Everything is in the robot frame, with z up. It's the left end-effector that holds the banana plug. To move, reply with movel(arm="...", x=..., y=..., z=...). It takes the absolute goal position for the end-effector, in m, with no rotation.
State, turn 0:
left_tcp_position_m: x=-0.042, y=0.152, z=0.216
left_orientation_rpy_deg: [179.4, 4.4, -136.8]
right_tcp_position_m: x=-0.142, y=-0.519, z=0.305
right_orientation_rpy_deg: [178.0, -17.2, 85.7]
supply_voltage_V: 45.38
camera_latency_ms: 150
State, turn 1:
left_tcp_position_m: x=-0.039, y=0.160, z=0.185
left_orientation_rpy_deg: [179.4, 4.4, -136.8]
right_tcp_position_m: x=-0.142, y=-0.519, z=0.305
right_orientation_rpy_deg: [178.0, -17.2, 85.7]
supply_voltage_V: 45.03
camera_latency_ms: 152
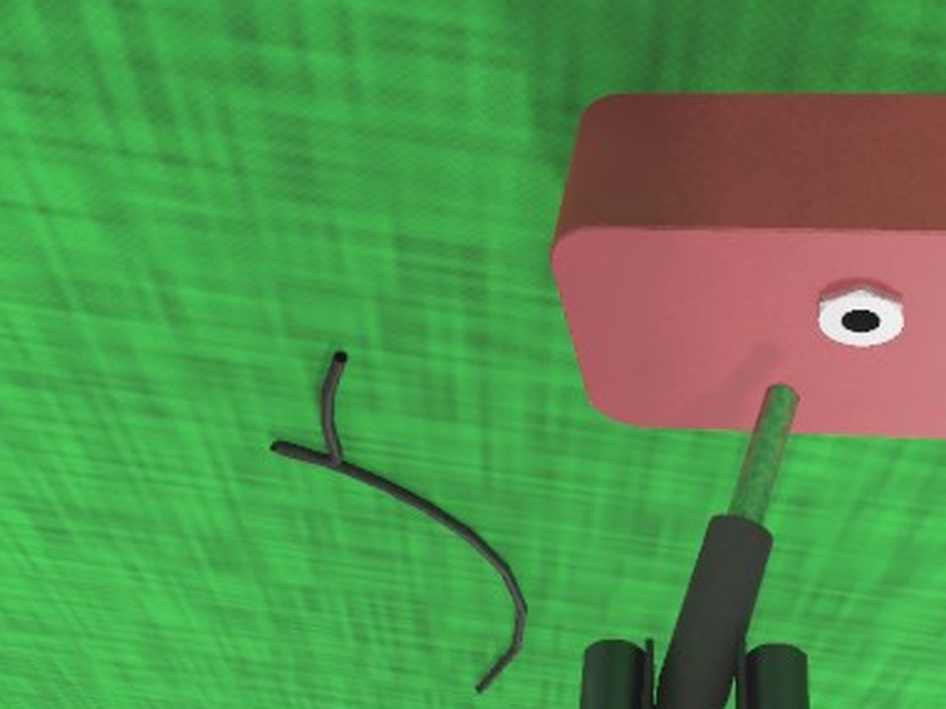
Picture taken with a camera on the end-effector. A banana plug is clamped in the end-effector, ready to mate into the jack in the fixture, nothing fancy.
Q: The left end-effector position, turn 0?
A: x=-0.042, y=0.152, z=0.216

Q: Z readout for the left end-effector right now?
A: 0.185

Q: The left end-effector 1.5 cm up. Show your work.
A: Now at x=-0.039, y=0.160, z=0.185
Move by x=0.000, y=0.000, z=0.015
x: -0.039 + 0.000 = -0.039
y: 0.160 + 0.000 = 0.160
z: 0.185 + 0.015 = 0.200
Answer: movel(arm="left", x=-0.039, y=0.160, z=0.200)
